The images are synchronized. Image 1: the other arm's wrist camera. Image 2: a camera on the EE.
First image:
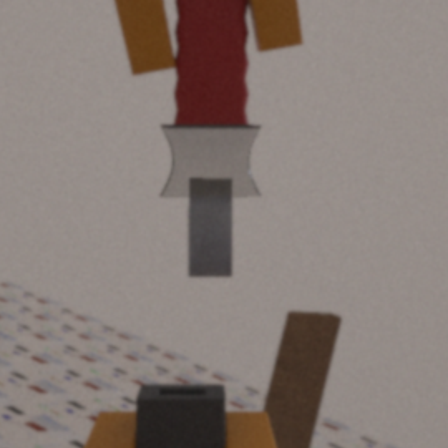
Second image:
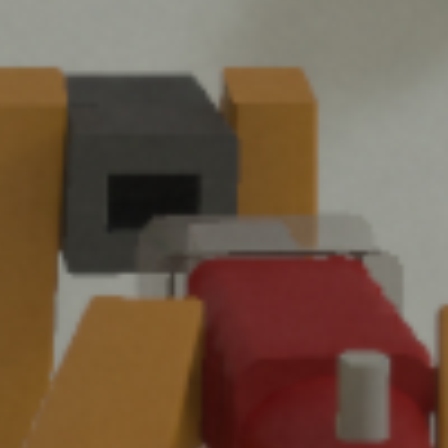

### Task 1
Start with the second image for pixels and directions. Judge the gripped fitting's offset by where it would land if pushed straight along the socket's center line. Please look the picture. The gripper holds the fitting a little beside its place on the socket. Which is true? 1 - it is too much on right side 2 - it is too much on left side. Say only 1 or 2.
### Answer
1

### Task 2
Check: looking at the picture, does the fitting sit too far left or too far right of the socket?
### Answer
Too far right

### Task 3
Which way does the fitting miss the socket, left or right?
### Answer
right
